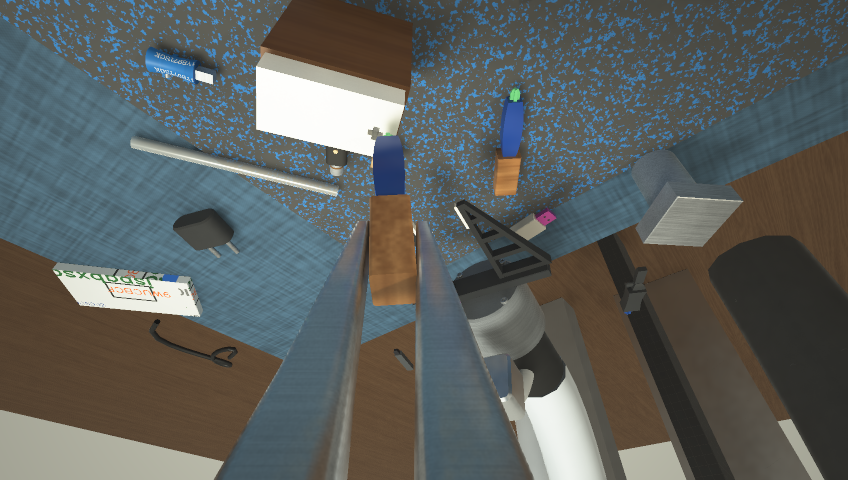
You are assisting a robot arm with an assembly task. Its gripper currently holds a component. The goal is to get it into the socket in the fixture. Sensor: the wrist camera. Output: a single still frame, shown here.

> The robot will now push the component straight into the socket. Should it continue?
No. Swing the component's tail end 5° left, pivoting on its leading end. Roll it 16° clockwise, as seen from its tail end. Shift the component 5.4 mm left and 1.1 mm farther from the camera. Then guide it straight in.

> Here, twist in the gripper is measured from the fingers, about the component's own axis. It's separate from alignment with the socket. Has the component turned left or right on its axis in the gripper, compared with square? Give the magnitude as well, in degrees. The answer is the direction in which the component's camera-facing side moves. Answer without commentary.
0°

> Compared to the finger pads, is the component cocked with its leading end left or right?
left

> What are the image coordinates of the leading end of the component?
[387, 135]

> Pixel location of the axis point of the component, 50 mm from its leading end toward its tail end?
[391, 219]

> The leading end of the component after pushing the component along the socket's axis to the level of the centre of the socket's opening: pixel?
[388, 133]

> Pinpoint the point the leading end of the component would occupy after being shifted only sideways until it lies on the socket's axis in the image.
[374, 136]
